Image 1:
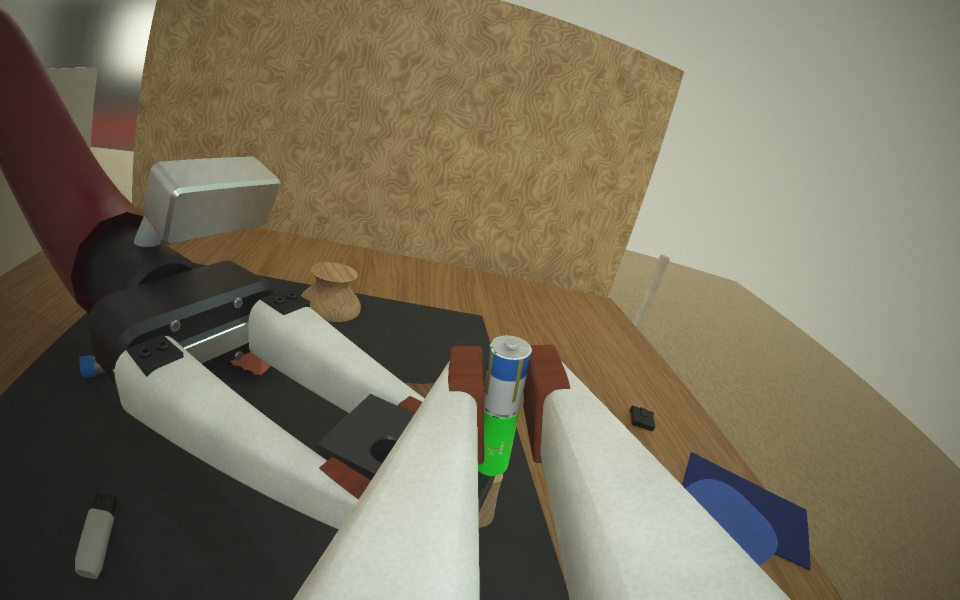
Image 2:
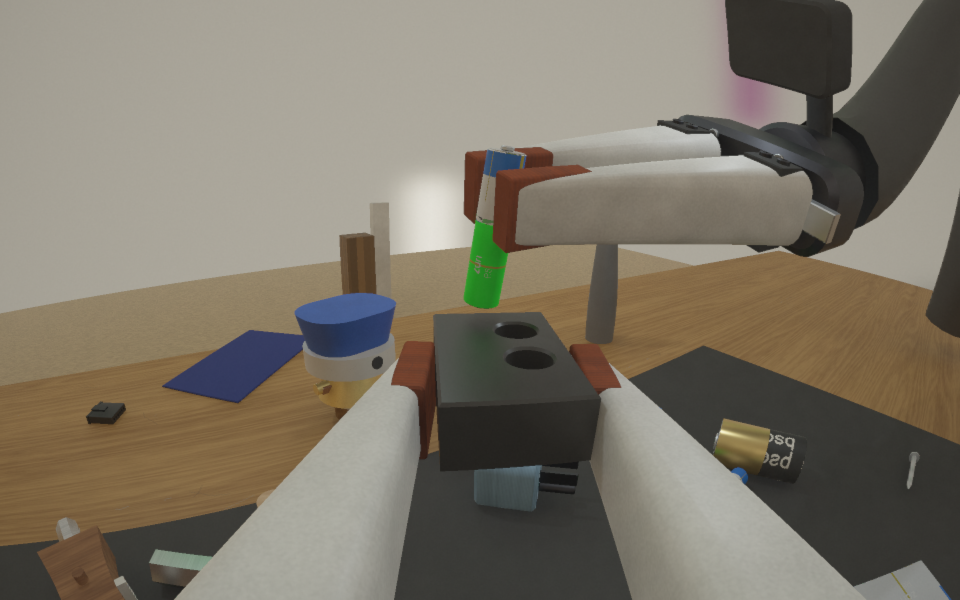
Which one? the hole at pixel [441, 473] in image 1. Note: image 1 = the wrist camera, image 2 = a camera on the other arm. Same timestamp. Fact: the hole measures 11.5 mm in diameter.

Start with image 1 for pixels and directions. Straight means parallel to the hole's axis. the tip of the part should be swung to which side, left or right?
left

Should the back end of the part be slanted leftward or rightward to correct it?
It should be slanted rightward.

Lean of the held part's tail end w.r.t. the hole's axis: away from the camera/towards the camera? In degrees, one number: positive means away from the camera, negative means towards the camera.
-6

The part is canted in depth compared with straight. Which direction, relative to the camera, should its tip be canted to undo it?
Toward the camera

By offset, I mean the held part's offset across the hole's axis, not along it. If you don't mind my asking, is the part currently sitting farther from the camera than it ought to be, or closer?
farther

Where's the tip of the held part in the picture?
x=490, y=463

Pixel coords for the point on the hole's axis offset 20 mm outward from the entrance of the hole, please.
x=454, y=424

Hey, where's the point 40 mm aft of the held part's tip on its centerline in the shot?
x=508, y=359

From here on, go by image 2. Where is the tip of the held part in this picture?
x=480, y=301

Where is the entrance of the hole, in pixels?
x=515, y=329

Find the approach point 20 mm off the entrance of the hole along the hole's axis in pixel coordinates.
x=519, y=257

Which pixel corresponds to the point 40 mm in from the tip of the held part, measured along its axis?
x=504, y=165

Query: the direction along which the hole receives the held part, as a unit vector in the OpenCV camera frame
[-0.02, 0.95, 0.31]

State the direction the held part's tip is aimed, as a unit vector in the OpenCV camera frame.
[-0.16, 0.91, 0.39]

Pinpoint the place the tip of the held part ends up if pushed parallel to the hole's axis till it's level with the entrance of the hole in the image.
x=480, y=314

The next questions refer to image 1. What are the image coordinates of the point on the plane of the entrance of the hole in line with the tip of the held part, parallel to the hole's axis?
x=487, y=472
